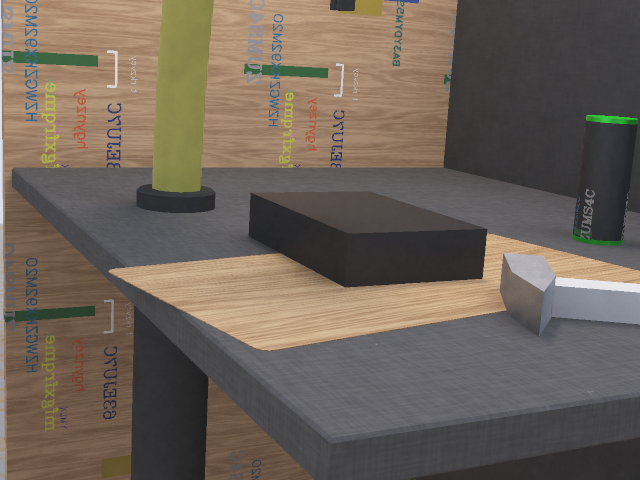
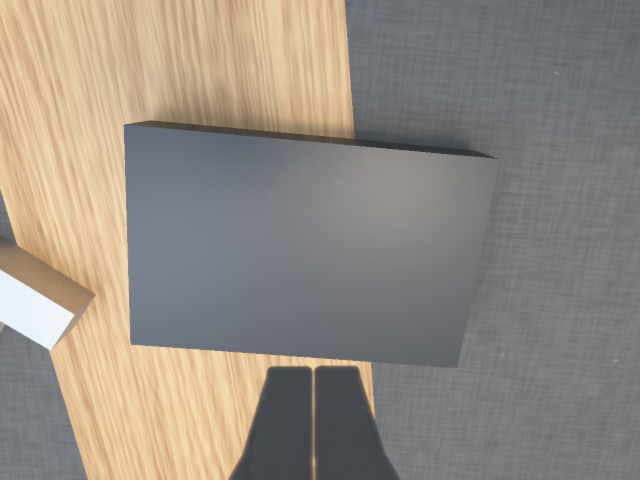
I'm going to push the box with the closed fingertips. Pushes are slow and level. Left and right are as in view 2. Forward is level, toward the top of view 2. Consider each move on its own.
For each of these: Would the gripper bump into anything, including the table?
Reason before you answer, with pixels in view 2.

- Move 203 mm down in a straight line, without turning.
Path of the gripper's tip: (313, 393) to (312, 196)
Height above the table: 219 mm to 16 mm
After 176 mm, a finger hits the box at (295, 196).
Answer: Yes.

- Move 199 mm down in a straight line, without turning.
Path of the gripper's tip: (313, 393) to (312, 197)
Height above the table: 219 mm to 20 mm
After 175 mm, a finger hits the box at (295, 197).
Answer: Yes.

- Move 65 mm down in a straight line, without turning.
Path of the gripper's tip: (313, 393) to (312, 279)
Height above the table: 219 mm to 154 mm
Nothing is in the way.
Answer: No.

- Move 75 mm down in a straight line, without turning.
Path of the gripper's tip: (313, 393) to (312, 269)
Height above the table: 219 mm to 144 mm
Nothing is in the way.
Answer: No.

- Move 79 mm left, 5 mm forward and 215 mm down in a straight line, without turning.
Path of the gripper's tip: (313, 393) to (190, 185)
Height above the table: 219 mm to 4 mm
After 187 mm, a finger hits the box at (181, 190).
Answer: Yes.
